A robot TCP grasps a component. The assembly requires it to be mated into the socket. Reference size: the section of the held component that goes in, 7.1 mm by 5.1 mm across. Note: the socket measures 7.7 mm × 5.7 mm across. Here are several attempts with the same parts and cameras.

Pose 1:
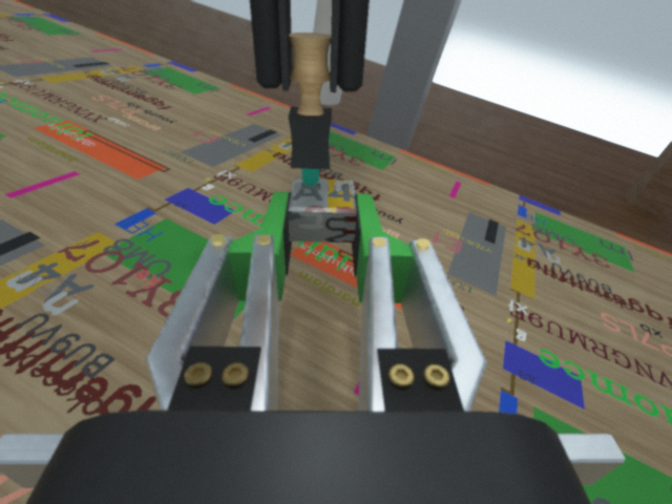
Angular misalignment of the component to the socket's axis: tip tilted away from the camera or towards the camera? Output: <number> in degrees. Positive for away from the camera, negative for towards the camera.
0.0
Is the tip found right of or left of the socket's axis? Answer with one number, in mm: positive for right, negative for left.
0.0
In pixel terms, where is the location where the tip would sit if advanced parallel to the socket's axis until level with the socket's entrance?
(310, 185)

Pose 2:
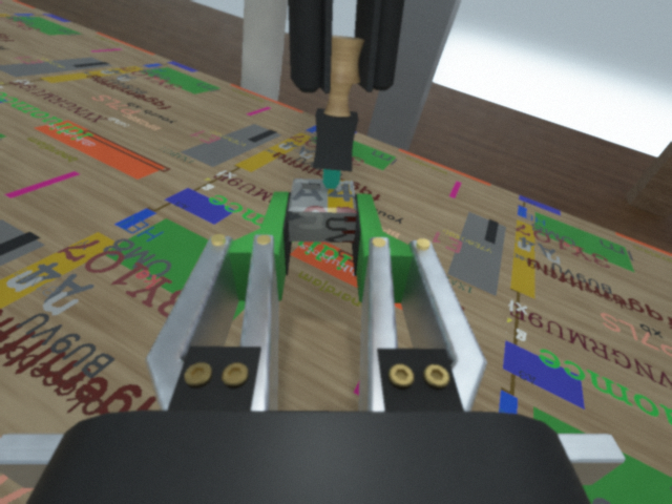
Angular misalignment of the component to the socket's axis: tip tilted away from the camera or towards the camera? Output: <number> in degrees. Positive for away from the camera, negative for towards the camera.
-4.0
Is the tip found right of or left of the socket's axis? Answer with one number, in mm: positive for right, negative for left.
8.5
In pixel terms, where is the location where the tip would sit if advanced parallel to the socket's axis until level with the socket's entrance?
(330, 188)

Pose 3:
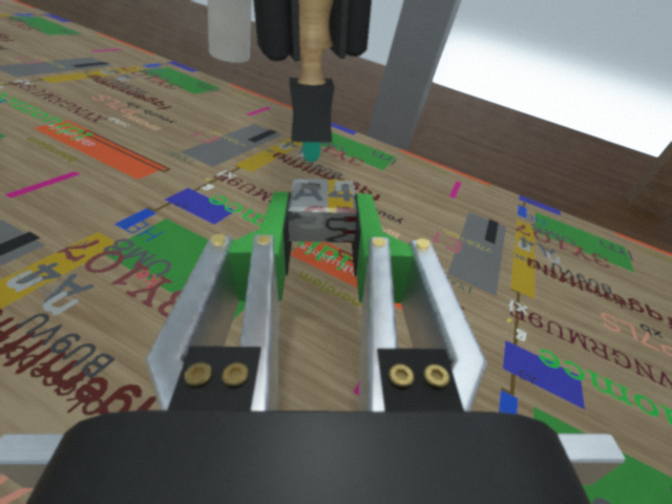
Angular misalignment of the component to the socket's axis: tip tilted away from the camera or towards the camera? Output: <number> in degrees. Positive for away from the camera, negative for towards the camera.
0.2
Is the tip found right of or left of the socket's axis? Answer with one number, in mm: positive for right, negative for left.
0.3
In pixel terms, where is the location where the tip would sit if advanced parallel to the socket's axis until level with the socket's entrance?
(311, 183)
